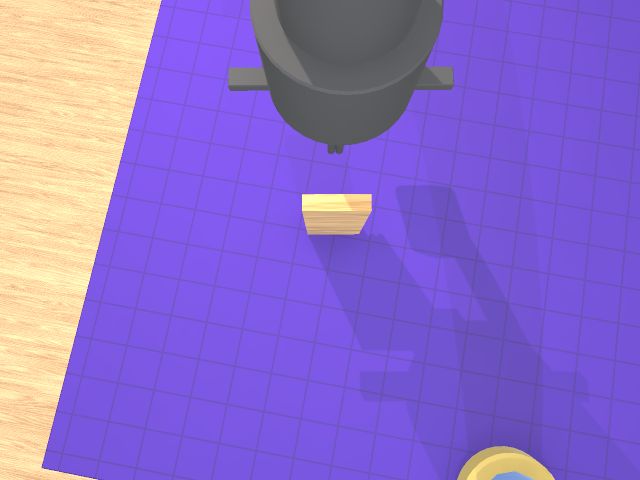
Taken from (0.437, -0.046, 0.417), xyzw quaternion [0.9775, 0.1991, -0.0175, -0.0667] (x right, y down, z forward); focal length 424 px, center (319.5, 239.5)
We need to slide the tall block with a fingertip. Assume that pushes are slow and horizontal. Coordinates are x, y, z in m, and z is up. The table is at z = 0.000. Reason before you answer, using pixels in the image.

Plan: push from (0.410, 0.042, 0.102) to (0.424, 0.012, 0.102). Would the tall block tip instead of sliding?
Center of mass: (334, 217)
Path: (336, 177) to (336, 220)
The push is 0.102 m up, and the edge of the base is 0.006 m past the center of mass.
Tipping takes table friction over about 0.1, and most tables have more.
Answer: Yes
